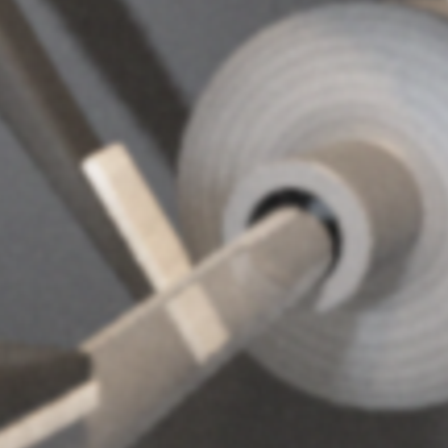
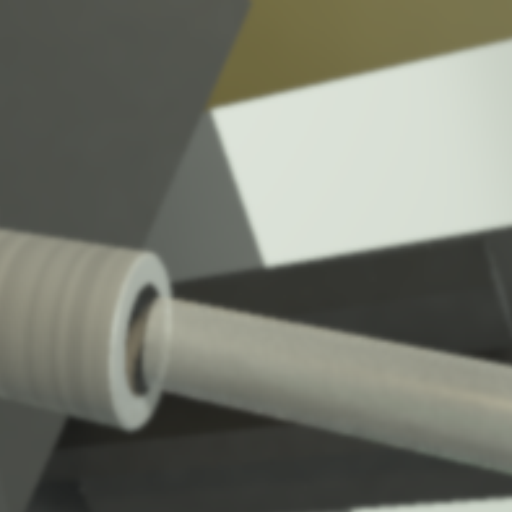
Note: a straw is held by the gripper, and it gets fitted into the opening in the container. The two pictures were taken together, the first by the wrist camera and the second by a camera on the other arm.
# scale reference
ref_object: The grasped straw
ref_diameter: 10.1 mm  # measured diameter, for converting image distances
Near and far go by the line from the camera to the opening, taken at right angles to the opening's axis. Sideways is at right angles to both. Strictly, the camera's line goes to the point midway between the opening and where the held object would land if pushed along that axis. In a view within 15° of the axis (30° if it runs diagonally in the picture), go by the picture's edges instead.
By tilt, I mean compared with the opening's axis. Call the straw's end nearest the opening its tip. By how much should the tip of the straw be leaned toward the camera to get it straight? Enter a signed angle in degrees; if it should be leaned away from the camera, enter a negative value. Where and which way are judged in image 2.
-5°
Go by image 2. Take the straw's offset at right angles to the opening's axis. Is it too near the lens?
No
